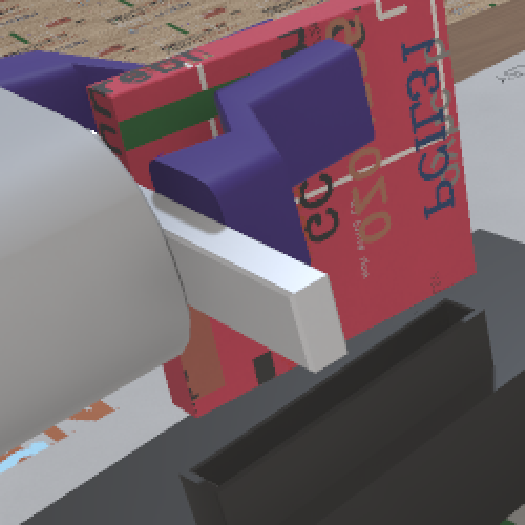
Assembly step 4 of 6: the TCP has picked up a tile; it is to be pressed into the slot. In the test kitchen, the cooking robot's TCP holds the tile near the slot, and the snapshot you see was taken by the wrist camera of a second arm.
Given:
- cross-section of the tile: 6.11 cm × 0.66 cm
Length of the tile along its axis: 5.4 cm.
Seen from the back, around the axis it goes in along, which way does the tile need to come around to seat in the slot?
Counterclockwise
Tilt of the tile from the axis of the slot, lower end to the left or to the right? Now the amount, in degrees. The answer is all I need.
left, 3°
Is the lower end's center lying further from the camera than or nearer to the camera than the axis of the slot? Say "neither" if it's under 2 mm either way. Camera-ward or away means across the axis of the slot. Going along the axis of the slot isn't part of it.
neither
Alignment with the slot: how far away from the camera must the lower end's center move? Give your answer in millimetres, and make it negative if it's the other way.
-0.8
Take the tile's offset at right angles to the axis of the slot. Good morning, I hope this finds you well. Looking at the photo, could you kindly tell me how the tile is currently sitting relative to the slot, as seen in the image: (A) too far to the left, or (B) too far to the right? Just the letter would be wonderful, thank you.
B
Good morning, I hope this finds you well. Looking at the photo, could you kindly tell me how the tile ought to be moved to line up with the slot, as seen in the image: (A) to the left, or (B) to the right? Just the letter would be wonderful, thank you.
A
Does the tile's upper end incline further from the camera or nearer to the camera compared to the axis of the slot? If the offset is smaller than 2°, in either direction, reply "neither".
neither
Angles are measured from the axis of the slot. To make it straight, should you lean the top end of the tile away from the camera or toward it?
toward
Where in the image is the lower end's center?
(333, 335)
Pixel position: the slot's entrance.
(340, 385)
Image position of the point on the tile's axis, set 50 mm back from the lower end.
(279, 52)
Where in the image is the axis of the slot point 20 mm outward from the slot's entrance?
(316, 287)
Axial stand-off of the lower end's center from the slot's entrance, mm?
9.8 mm
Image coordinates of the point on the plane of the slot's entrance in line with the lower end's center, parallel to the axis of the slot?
(345, 381)
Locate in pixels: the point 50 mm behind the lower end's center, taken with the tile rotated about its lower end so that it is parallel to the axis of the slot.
(265, 57)
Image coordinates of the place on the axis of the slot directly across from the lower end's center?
(328, 338)
